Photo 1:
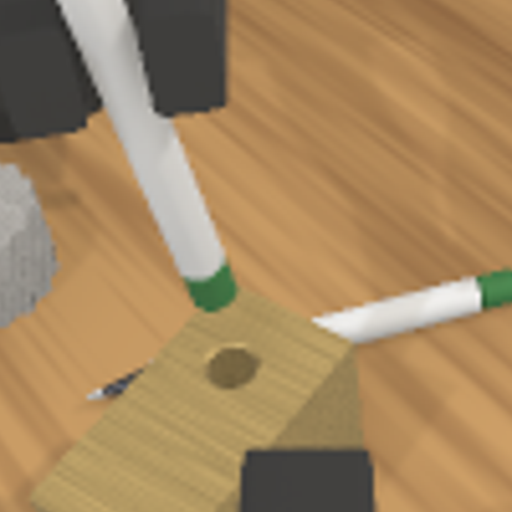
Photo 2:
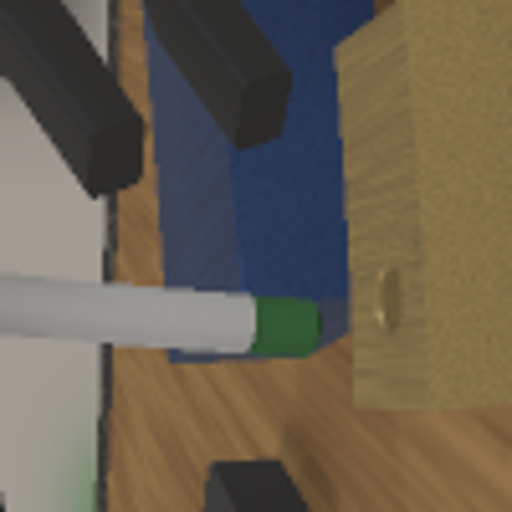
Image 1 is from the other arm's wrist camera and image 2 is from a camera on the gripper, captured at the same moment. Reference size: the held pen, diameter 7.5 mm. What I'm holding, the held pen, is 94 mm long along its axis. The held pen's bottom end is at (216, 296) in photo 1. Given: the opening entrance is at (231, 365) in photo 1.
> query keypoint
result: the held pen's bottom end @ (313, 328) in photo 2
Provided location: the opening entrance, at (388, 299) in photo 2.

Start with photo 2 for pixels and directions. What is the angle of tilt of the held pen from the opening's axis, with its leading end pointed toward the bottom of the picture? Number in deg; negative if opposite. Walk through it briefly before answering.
Leading end at (313, 328)
30 mm back along its center line: (89, 311)
If it were straight, that would be at (85, 338)
The difference has a component of 26.1 px toward the top of the picture
At about 8.0 px/mm, that's 26.1 / 8.0 = 3.3 mm
Its back end leans asin(3.3 / 30) = 6° that way, so its leading end points toward the bottom of the picture
So: +6

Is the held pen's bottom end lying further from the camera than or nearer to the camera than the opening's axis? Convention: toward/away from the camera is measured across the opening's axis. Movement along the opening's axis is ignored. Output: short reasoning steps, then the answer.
Photo 2: leading end at (313, 328), opening at (388, 299)
Photo 1: leading end at (216, 296), opening at (231, 365)
Let g be the gap along the axis, d the offset away from photo 2's camera, and s the offset downward in photo 2
s ≈ 3.3 mm
In photo 2 it looks 9.9 mm out along the axis: 0.93 g + 0.38 d = 9.9
In photo 1 it looks 11.3 mm out along the axis: 0.62 g - 0.59 d + 0.52 s = 11.3
Solving: g = 12.1 mm, d = -3.5 mm
So: Nearer
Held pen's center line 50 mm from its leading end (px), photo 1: (120, 69)
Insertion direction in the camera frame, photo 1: [0.08, 0.61, 0.79]
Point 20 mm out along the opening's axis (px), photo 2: (247, 306)
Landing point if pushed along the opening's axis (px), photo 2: (399, 323)
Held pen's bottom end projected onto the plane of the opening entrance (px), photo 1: (226, 343)

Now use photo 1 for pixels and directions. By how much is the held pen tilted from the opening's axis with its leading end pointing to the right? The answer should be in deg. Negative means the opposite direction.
+7

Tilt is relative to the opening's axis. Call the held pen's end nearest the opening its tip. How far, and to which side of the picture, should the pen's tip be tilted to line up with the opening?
7° to the left
